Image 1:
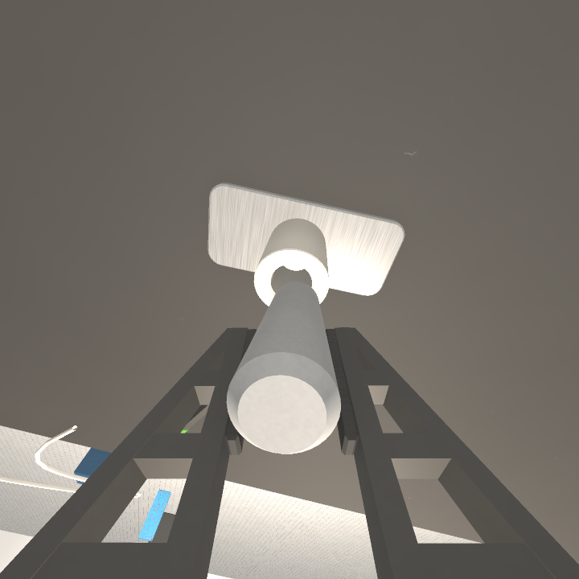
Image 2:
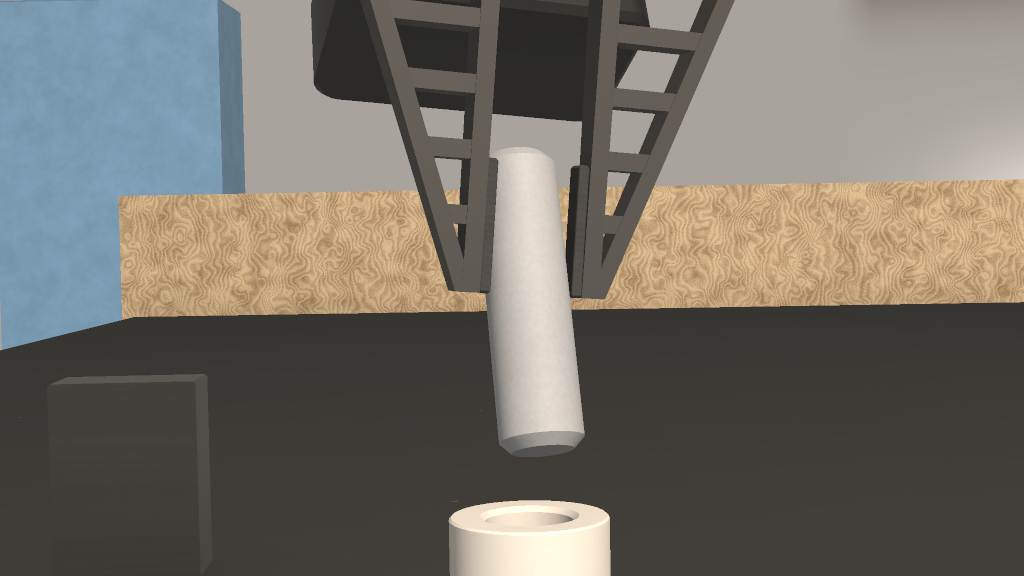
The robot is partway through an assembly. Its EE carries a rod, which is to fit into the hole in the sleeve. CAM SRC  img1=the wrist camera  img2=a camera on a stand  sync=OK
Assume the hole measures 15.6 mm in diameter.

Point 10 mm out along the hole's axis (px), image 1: (288, 299)
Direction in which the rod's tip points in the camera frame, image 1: [0.06, -0.20, 0.98]
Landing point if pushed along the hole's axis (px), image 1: (298, 285)
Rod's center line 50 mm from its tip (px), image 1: (284, 392)
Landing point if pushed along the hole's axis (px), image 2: (544, 514)
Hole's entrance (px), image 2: (529, 515)
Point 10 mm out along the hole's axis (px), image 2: (528, 458)
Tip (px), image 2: (542, 451)
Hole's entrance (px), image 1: (291, 284)
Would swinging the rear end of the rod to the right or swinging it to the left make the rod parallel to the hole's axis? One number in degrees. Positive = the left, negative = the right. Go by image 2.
-5
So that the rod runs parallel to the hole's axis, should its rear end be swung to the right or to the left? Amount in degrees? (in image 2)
Right, 5°
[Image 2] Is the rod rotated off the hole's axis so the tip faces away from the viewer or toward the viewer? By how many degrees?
Toward, 19°
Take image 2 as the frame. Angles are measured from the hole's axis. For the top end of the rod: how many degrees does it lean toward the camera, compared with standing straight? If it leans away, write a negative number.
-19°
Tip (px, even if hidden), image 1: (296, 302)
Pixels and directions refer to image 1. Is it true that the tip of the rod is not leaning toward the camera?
Yes
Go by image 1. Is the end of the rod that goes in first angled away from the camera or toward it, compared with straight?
away
